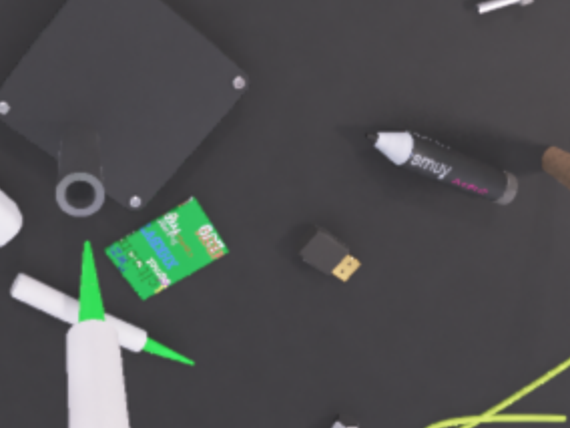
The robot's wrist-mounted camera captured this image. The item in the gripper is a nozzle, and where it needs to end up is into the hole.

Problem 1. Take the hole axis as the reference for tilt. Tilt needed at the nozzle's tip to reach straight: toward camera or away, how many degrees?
Away, 8.9°
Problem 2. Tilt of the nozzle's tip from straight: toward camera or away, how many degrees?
Toward, 8.9°
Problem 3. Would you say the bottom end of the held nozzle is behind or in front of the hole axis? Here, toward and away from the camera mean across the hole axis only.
behind
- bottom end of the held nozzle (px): (87, 243)
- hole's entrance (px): (80, 194)
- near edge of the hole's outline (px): (80, 180)
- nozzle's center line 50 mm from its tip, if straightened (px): (93, 376)
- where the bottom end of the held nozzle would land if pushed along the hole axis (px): (85, 198)
